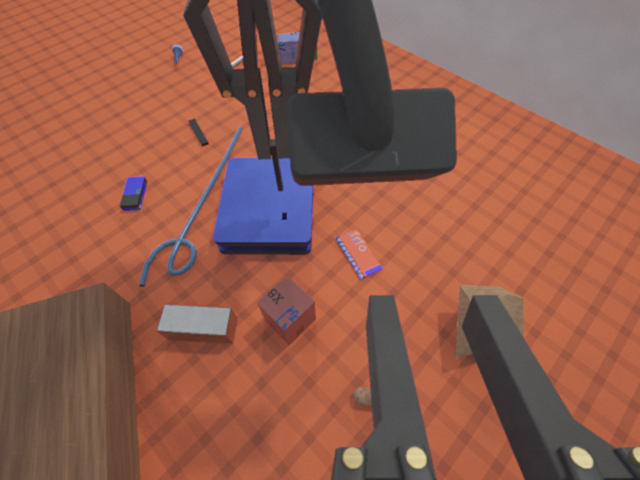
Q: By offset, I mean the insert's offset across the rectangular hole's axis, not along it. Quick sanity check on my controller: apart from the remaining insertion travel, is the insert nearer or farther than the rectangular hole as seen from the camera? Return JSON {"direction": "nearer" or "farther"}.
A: {"direction": "farther"}
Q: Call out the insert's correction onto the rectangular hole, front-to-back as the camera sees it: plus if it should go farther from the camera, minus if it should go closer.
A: -4 mm
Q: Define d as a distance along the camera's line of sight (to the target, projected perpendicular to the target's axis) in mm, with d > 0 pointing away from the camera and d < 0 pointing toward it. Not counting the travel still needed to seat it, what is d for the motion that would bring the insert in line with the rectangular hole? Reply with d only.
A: -4
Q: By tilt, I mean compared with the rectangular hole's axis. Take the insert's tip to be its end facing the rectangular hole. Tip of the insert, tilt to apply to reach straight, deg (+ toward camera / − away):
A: -5.7°
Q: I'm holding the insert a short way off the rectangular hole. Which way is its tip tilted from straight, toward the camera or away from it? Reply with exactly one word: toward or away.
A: toward
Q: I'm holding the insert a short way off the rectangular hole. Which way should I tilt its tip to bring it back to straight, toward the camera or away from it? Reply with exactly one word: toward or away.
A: away
